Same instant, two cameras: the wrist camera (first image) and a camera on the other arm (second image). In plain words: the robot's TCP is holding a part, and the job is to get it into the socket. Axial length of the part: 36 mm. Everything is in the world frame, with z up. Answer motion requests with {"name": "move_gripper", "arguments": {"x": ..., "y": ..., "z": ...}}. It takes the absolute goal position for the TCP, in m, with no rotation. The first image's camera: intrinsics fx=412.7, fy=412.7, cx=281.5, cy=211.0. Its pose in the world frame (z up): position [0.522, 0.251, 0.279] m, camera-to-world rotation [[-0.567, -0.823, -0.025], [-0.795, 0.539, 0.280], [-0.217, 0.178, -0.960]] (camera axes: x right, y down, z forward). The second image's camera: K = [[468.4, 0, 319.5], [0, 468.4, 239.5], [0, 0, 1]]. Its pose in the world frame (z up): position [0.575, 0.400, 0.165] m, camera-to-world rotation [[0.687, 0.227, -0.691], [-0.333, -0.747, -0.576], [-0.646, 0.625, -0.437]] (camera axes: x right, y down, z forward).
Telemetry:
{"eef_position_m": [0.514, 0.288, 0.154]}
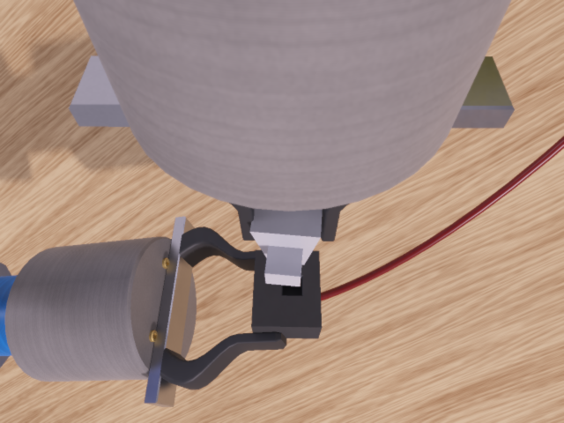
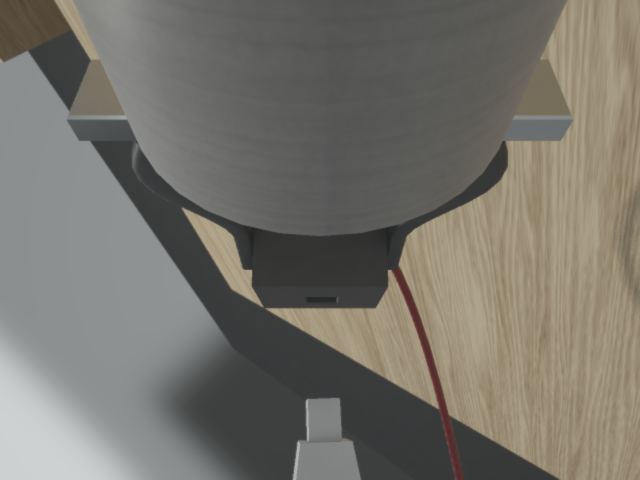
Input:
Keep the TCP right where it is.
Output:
{"name": "move_gripper", "arguments": {"x": 0.514, "y": 0.288, "z": 0.154}}
